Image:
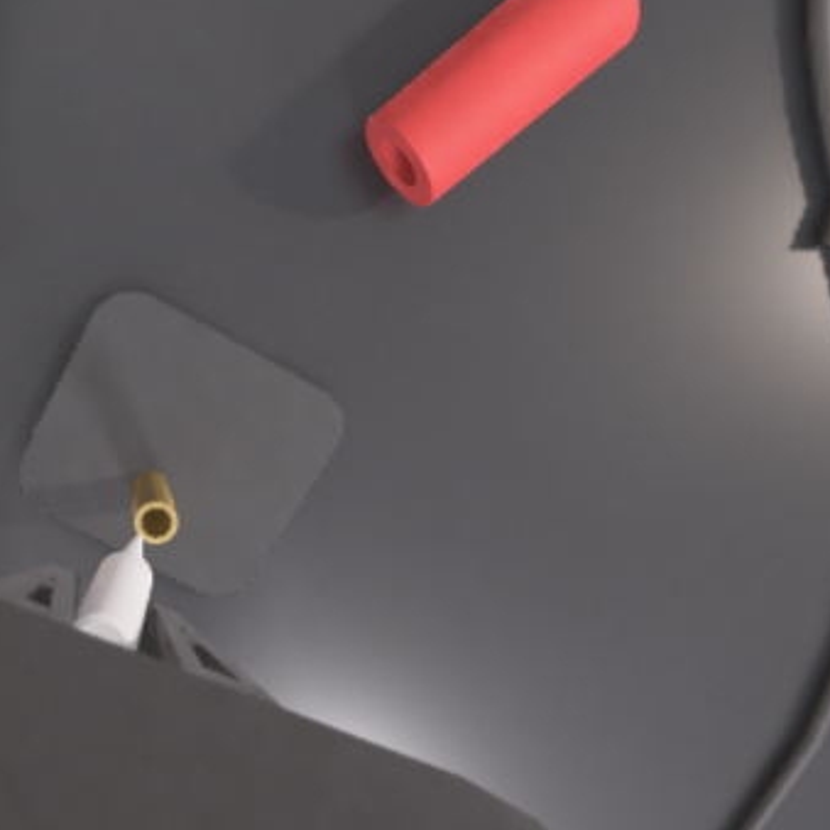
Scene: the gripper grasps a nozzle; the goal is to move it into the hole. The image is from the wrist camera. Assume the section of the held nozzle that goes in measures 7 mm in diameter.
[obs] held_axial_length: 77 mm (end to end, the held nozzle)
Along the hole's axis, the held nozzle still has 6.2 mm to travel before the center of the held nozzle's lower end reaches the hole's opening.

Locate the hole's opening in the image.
x=156, y=522
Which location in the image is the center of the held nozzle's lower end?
x=138, y=537
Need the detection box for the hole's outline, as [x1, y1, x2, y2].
[140, 507, 171, 538]
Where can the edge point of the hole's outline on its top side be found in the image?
x=156, y=507
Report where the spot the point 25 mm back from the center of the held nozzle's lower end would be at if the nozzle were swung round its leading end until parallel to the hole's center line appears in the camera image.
x=141, y=567
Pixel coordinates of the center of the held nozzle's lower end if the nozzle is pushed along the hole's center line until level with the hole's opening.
x=138, y=530
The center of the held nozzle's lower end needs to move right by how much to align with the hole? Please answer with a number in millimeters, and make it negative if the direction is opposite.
4.4
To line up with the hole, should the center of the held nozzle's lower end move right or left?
Right
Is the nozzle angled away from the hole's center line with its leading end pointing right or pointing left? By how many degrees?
6° right
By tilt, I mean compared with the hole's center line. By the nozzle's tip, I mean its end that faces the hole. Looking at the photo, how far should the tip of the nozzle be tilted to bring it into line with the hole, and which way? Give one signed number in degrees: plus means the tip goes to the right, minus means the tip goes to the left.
-6°
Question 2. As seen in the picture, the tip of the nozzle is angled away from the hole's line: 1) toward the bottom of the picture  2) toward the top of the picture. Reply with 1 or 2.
1
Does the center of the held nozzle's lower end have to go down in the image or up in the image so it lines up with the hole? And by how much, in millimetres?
2.1 mm up
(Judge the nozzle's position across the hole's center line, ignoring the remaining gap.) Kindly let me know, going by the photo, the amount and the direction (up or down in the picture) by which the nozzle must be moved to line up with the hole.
Up, 2.1 mm
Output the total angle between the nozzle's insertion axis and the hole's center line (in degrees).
6
